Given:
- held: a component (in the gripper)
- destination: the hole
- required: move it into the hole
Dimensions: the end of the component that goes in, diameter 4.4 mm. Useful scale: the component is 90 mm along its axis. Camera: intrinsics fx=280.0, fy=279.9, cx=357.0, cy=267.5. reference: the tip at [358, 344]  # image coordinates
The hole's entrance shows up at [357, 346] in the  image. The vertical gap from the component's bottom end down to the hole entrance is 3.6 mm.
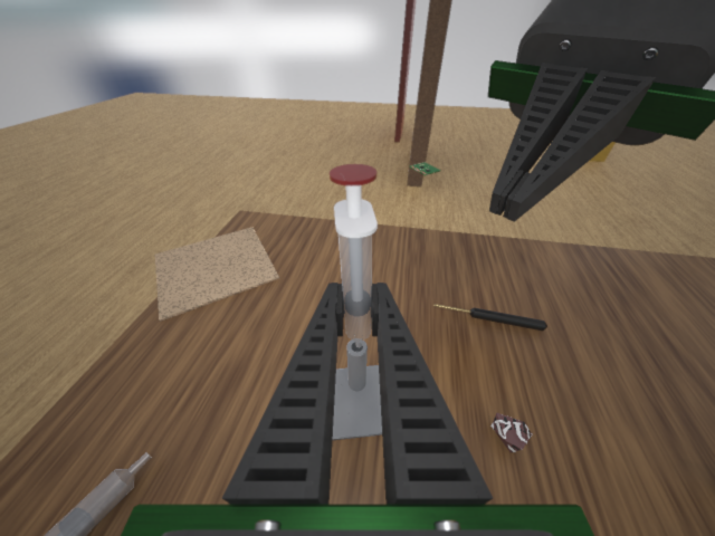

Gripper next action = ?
Tilt the component's back end 3° toward the camera, pivoting on its tip. Move the component 1.0 mm left and 1.0 mm away from the camera. Then guide it straight in.
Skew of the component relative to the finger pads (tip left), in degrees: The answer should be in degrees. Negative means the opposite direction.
-1
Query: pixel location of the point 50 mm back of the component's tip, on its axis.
[356, 270]
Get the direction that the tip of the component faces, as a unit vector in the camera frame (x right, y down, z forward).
[0.02, 0.78, 0.63]
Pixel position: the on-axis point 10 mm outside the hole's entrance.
[357, 335]
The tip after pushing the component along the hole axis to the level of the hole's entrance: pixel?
[358, 348]
